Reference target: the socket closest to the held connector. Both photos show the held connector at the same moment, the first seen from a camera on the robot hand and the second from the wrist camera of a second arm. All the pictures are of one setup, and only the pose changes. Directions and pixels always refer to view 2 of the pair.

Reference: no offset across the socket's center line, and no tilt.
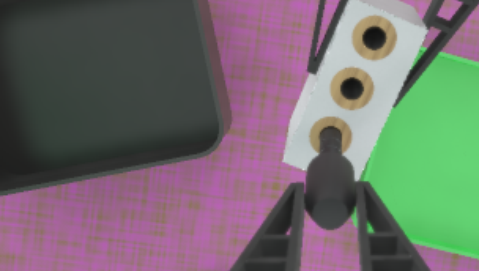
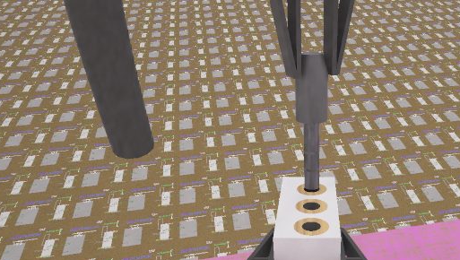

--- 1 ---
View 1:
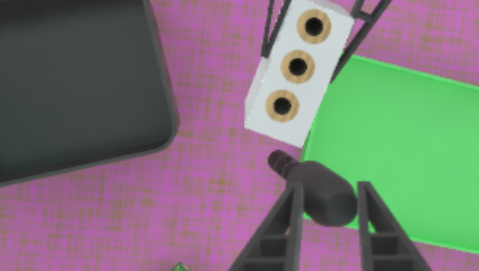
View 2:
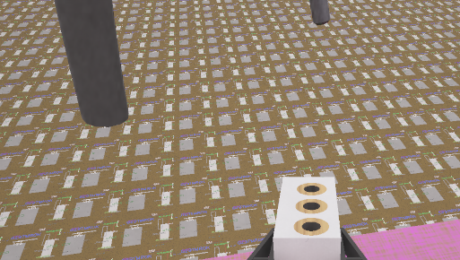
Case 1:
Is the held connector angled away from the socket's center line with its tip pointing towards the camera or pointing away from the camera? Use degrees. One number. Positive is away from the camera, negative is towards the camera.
10
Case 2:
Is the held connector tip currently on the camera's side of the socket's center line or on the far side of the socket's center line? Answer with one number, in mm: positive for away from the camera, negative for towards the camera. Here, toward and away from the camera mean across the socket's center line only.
1.5
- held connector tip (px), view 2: (322, 23)
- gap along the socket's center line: 64.7 mm

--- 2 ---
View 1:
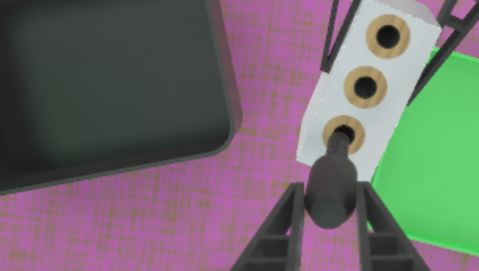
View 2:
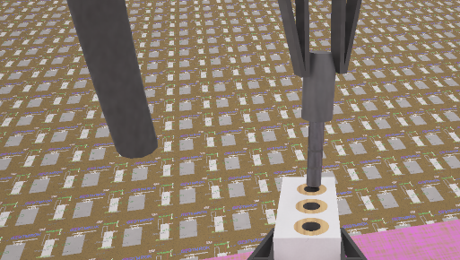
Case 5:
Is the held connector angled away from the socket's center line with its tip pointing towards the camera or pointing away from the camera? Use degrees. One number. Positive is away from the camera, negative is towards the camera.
1
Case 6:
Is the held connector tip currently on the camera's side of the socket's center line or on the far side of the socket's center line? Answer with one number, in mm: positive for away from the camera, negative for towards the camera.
2.0
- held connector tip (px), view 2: (313, 186)
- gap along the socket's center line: 0.4 mm
